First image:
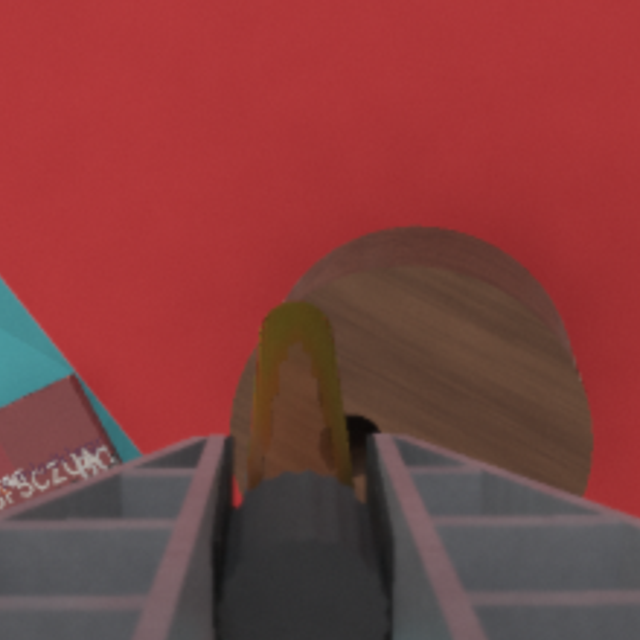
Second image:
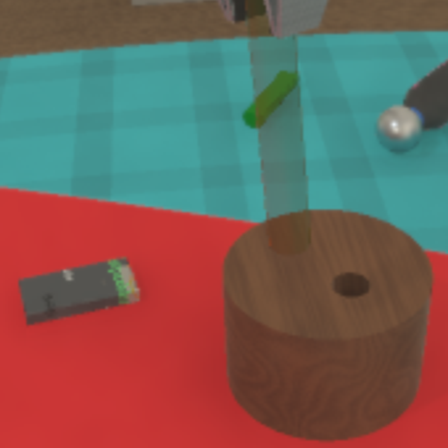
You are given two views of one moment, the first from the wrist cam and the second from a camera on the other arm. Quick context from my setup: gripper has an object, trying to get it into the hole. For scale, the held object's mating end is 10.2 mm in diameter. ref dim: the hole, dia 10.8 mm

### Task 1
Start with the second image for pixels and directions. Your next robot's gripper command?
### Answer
Swing the object's rear end 5° right and 6° toward the camera, pivoting on its tip. Move the object 15.8 mm right and 20.7 mm away from the camera. Then guide it straight in.
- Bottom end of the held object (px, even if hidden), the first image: [296, 335]
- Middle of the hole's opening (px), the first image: [351, 445]
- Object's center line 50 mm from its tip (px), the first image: [299, 458]
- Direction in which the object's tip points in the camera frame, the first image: [-0.01, -0.25, 0.97]
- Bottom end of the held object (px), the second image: [290, 245]
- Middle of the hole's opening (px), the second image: [351, 284]
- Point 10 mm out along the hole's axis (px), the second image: [352, 256]
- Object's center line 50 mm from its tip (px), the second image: [273, 51]
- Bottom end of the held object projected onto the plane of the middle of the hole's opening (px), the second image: [289, 332]
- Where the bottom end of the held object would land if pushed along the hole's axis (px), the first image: [318, 291]
